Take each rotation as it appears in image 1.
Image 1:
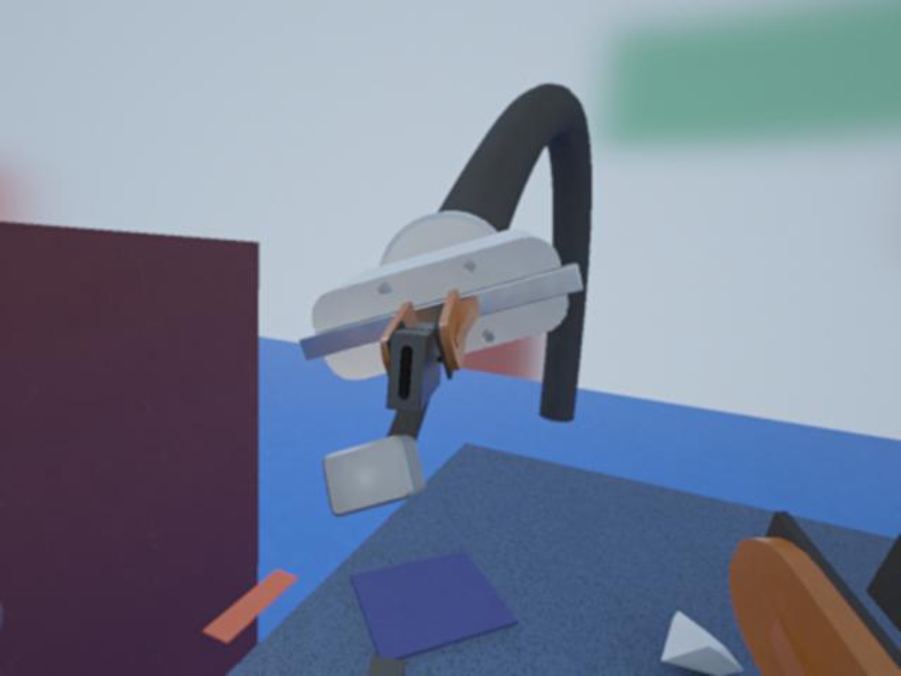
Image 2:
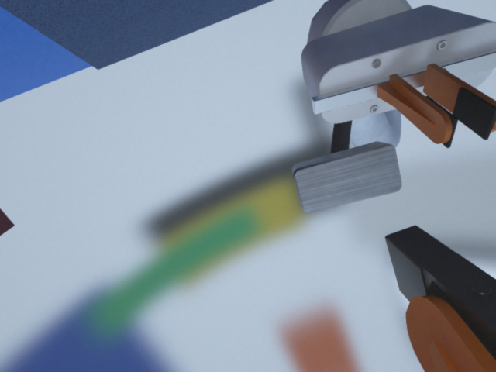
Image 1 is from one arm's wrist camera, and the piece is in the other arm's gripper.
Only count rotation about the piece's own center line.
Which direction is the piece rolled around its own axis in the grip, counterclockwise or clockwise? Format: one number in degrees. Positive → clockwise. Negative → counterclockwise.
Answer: 19

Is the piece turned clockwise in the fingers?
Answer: yes

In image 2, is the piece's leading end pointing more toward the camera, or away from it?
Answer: away

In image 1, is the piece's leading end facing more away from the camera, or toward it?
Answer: toward
